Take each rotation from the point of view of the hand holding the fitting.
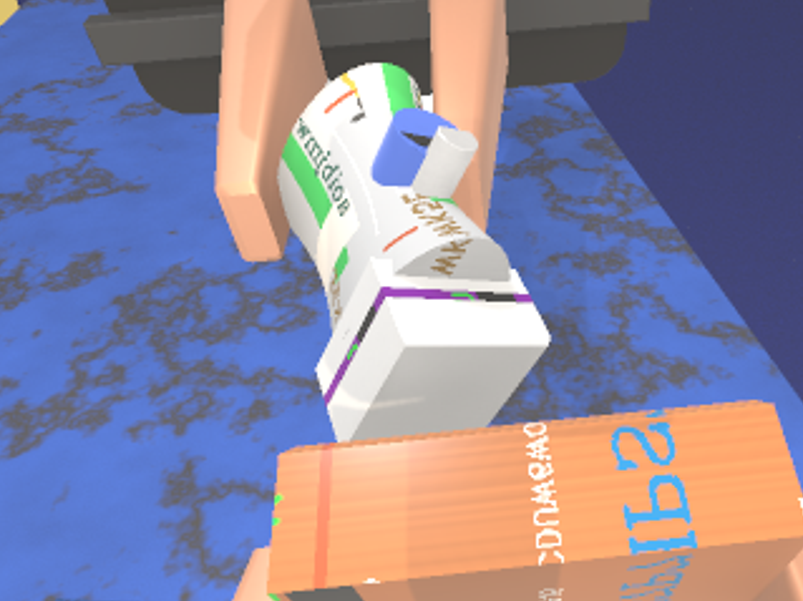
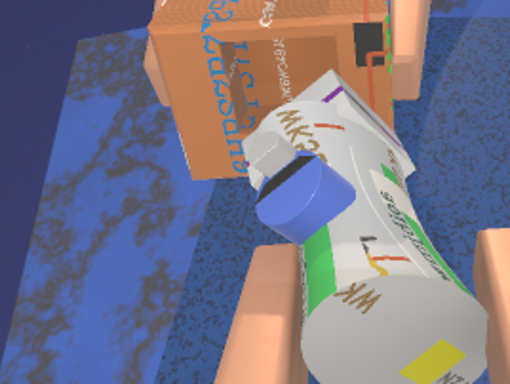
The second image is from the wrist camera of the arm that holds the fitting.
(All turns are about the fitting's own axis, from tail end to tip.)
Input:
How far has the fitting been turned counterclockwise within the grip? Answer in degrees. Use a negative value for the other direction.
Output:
32
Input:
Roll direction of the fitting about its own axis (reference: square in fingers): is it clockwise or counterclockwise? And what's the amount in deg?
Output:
32° counterclockwise
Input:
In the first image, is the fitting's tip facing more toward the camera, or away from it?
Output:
toward
